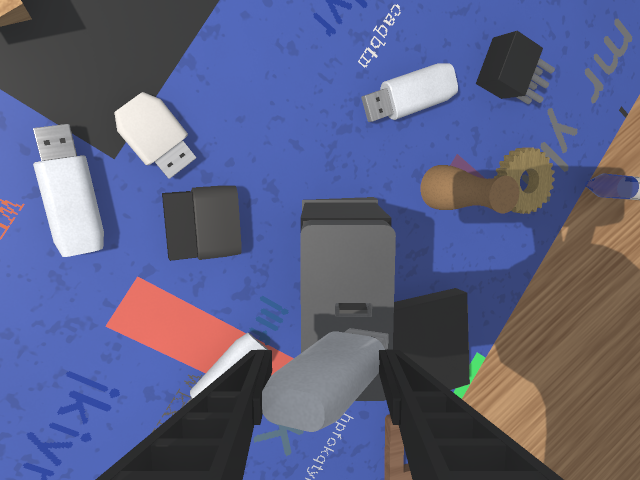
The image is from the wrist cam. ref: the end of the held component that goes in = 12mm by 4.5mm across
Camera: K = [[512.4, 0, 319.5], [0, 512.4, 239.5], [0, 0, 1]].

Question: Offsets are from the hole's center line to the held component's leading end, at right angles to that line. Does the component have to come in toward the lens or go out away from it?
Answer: in
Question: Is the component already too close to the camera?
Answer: No
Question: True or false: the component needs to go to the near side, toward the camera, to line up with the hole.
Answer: True
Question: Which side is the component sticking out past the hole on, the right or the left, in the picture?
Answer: right
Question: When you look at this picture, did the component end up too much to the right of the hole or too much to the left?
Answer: right
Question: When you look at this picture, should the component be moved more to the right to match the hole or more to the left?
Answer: left
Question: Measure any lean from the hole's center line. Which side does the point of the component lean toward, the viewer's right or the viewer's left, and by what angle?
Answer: The viewer's right, 23.1°
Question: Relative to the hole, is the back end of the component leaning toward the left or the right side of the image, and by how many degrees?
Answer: Toward the left side, 23.1 degrees
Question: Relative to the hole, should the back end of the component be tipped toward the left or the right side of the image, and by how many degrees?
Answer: Toward the right side, 23.1 degrees
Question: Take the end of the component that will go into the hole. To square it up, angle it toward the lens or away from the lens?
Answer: Toward the lens
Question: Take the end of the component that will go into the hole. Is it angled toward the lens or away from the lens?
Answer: Away from the lens
